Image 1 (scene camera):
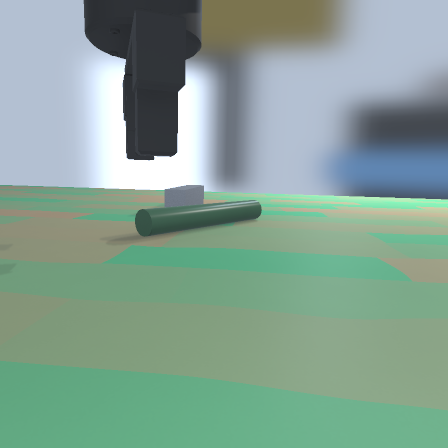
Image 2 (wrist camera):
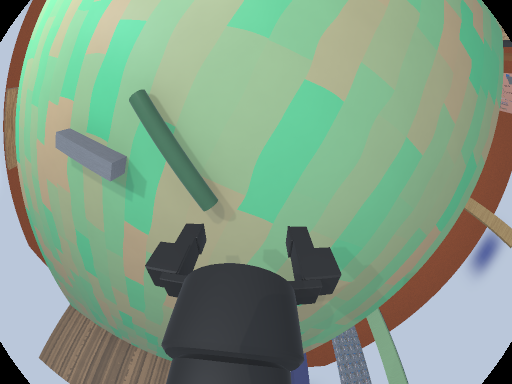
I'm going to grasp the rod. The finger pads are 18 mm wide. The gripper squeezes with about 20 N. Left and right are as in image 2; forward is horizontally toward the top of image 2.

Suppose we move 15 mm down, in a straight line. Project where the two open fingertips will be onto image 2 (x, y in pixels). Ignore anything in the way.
(209, 222) and (284, 223)

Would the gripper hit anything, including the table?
No
